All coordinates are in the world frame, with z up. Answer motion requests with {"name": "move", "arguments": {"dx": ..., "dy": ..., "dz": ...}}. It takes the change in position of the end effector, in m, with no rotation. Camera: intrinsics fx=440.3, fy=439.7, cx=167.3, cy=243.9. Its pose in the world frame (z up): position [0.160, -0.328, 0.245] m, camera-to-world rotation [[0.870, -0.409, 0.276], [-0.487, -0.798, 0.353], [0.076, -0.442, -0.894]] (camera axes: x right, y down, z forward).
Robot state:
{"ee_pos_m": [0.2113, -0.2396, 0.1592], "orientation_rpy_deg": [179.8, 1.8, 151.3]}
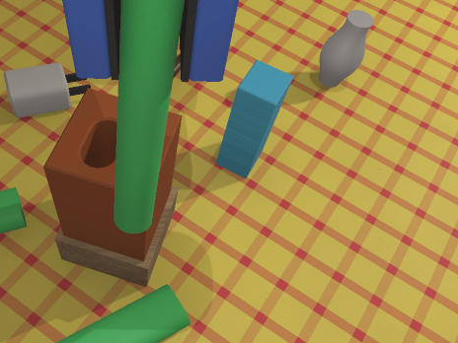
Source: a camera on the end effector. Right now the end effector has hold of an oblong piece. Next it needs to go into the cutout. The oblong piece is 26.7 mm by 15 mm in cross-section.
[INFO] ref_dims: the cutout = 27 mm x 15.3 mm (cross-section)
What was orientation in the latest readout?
[179.8, 1.8, 151.3]
